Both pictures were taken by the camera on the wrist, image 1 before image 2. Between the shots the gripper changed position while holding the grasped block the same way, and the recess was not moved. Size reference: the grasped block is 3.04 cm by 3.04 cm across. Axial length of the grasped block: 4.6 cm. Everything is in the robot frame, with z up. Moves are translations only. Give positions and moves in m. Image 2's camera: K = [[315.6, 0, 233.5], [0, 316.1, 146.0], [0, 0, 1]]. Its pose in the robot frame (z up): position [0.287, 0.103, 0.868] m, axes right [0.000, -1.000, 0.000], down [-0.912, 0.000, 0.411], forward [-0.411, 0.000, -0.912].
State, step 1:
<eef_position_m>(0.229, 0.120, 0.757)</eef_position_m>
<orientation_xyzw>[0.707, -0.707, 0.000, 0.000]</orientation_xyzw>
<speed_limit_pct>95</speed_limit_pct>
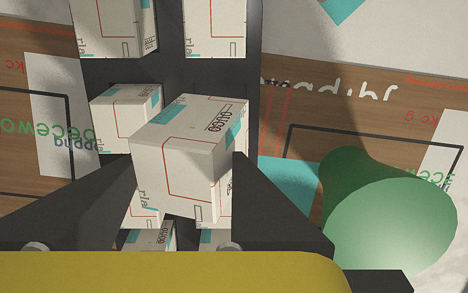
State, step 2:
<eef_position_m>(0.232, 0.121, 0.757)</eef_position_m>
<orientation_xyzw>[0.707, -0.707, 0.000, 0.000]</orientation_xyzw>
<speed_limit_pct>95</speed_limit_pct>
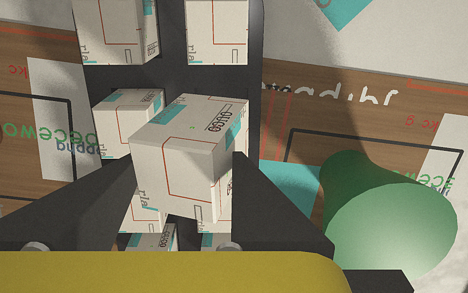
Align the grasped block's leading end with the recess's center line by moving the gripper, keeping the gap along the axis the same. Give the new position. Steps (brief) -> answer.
Now at (0.232, 0.121, 0.757)
Move by (-0.015, 0.001, 0.000)
x: 0.232 - 0.015 = 0.217
y: 0.121 + 0.001 = 0.122
z: 0.757 + 0.000 = 0.757
Answer: (0.217, 0.122, 0.757)
